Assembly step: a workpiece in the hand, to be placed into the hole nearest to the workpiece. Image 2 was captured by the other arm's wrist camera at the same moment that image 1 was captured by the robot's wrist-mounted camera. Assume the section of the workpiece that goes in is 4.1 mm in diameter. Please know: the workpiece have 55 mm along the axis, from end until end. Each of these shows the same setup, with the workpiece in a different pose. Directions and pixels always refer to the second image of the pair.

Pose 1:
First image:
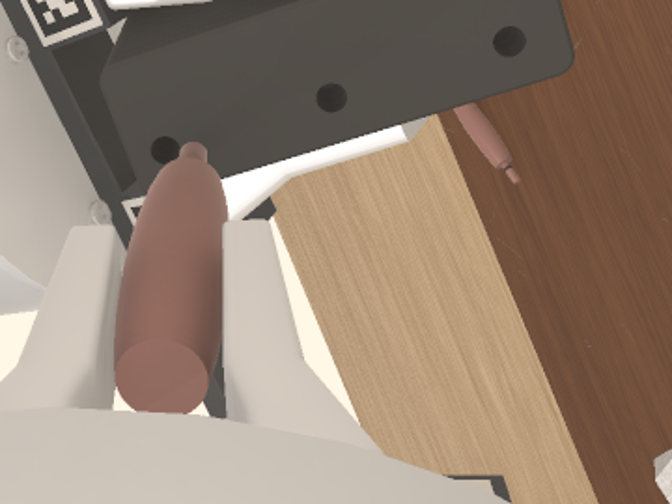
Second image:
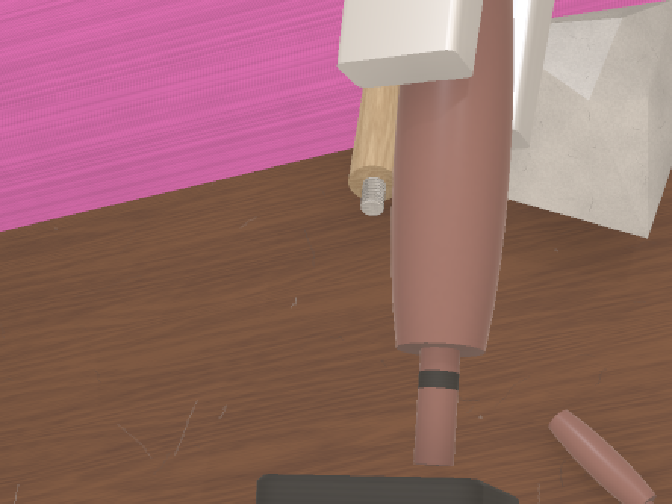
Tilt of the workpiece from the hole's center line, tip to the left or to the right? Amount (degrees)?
left, 2°
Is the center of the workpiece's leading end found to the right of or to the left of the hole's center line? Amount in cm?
right, 0.19 cm
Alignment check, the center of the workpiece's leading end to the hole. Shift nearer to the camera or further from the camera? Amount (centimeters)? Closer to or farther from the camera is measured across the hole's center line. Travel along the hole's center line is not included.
nearer, 0.37 cm
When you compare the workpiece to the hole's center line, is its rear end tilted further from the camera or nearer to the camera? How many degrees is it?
nearer, 2°
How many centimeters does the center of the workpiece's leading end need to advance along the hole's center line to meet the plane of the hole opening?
0.17 cm

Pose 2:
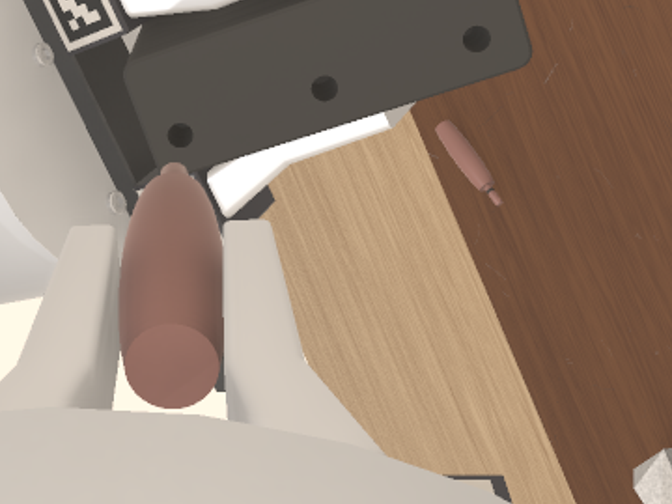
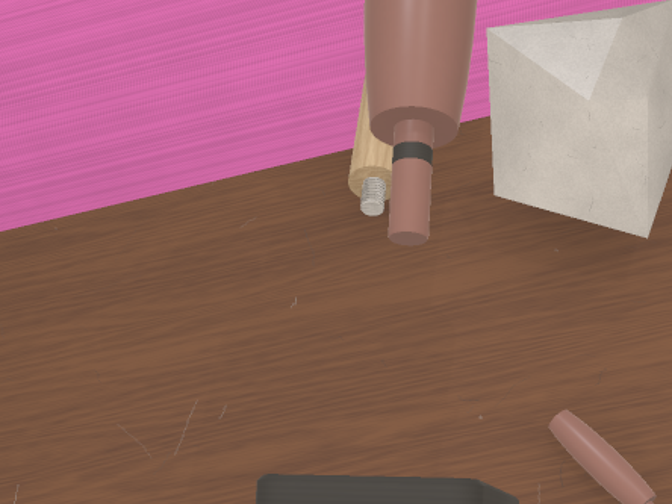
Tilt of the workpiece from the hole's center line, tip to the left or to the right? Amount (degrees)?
left, 1°
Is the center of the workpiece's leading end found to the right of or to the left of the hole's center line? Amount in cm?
left, 0.12 cm
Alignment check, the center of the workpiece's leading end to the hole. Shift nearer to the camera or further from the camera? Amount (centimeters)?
nearer, 0.09 cm
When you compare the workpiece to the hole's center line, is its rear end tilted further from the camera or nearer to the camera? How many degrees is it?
further, 2°
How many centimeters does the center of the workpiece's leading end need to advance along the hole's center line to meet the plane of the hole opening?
2.42 cm

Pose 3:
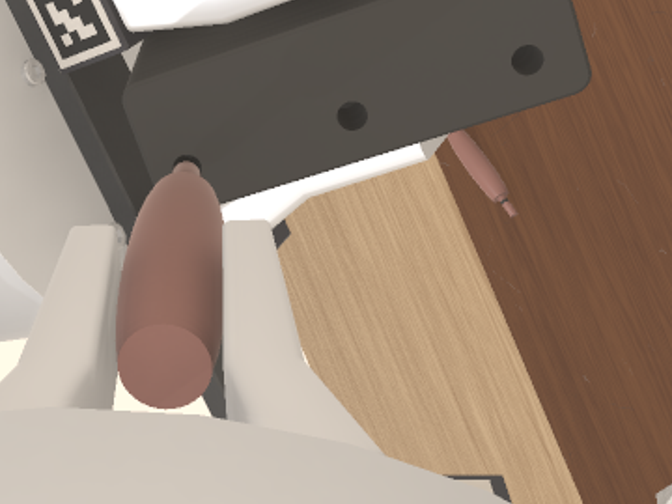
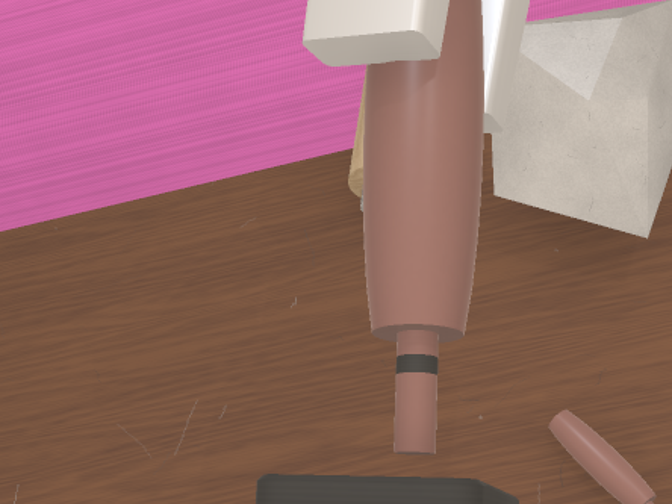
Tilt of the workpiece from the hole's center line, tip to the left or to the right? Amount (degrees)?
0°
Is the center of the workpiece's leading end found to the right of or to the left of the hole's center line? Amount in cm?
0.00 cm
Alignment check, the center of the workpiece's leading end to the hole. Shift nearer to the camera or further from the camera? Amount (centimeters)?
0.00 cm
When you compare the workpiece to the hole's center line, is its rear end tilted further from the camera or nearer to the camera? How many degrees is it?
0°
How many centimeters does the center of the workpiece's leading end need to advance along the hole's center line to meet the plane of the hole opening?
0.25 cm

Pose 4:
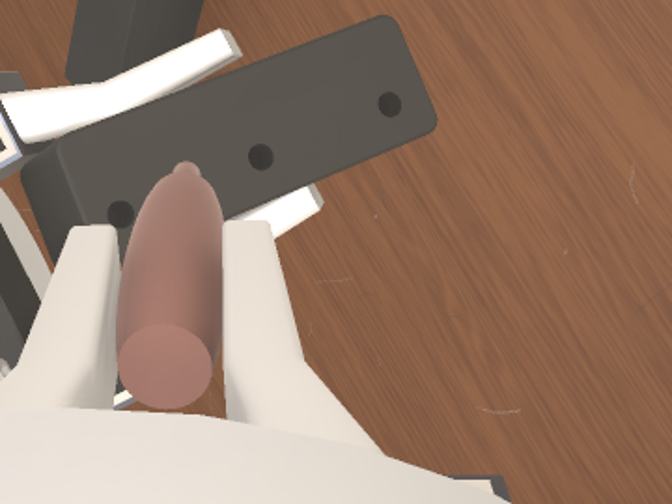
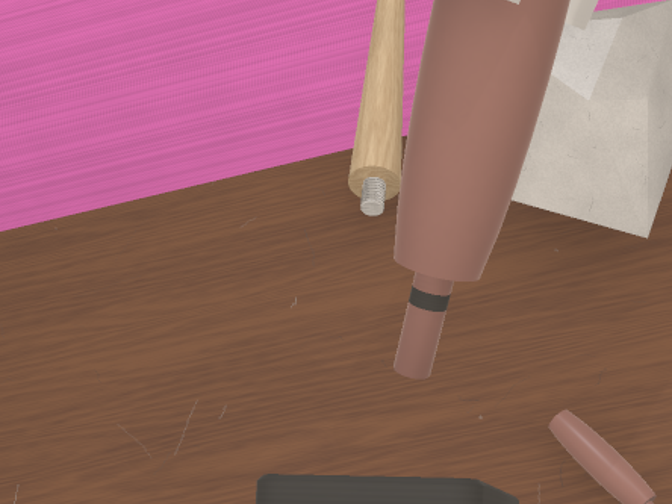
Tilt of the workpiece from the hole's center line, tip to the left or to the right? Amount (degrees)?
left, 11°
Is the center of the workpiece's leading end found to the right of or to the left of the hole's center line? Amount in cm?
left, 0.05 cm
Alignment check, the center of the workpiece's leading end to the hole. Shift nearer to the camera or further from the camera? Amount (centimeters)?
nearer, 0.85 cm
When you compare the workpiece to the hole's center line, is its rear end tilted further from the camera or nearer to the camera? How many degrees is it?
nearer, 30°
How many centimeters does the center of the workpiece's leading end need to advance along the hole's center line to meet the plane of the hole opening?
1.20 cm
